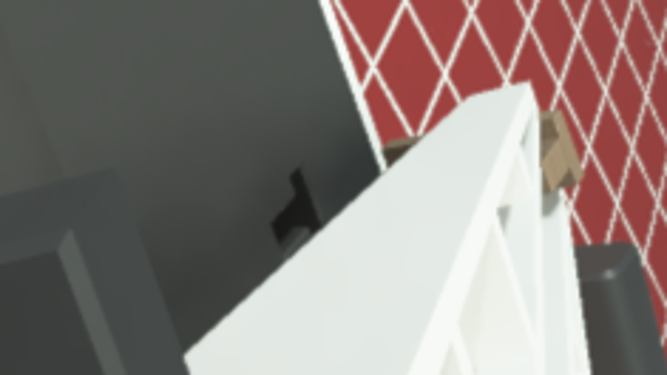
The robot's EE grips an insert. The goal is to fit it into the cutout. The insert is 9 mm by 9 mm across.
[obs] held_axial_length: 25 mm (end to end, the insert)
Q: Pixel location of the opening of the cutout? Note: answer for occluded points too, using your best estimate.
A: (297, 219)
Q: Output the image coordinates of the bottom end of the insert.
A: (384, 189)
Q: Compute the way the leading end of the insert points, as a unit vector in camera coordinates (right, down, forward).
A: [-0.88, 0.23, 0.41]
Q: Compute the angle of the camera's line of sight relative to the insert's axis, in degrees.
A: 58°
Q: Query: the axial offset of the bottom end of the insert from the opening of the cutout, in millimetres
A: 8.2 mm
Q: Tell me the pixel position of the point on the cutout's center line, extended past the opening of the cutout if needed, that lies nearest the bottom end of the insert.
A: (354, 213)
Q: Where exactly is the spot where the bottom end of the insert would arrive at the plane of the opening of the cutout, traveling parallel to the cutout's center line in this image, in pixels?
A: (328, 196)
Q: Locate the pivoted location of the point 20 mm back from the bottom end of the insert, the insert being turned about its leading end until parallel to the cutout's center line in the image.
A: (529, 173)
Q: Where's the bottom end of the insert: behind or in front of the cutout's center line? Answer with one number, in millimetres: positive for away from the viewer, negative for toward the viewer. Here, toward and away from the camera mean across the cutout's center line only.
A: 7.3
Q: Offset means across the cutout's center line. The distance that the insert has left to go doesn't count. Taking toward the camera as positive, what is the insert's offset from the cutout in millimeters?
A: -7.3 mm
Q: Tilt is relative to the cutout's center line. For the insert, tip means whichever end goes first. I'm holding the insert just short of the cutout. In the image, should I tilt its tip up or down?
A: Up
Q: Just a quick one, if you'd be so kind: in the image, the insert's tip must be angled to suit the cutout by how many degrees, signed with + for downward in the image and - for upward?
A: -3°
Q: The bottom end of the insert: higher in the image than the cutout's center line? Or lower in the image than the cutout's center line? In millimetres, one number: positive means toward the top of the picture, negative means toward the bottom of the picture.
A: 2.3
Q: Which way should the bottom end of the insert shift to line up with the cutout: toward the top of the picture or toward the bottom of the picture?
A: Down
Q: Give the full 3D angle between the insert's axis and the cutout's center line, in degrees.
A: 3°
